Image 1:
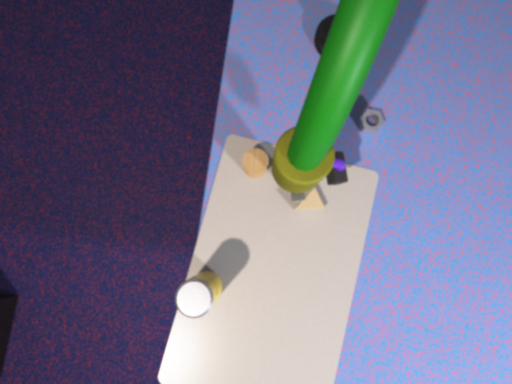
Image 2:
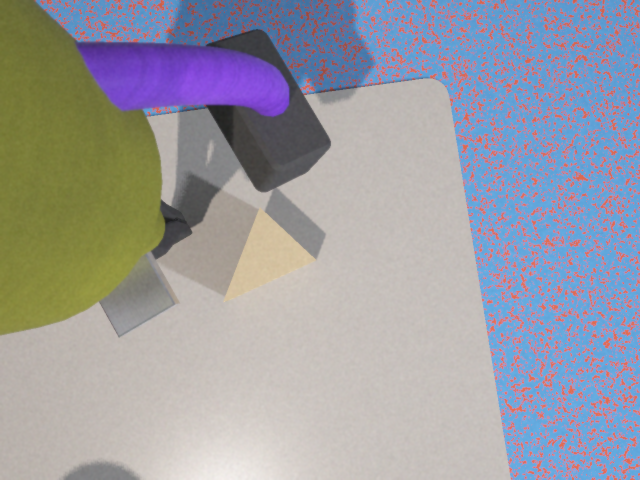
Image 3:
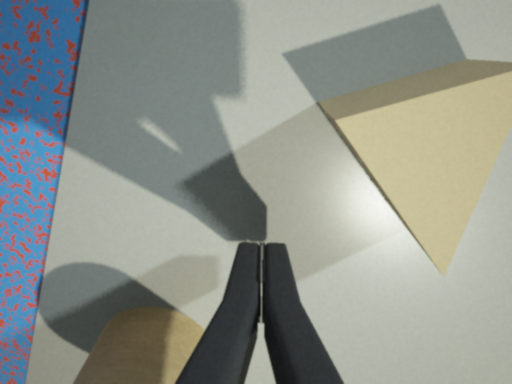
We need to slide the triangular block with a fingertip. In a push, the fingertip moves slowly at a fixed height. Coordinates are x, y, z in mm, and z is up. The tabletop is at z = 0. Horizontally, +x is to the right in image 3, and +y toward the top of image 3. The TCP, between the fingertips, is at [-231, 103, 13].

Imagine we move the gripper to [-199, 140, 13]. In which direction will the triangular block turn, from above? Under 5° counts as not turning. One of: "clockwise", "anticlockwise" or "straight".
clockwise

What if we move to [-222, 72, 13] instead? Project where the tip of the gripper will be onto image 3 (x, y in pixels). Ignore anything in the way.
[288, 338]

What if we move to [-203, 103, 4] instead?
[350, 247]

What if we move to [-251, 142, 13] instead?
[185, 133]
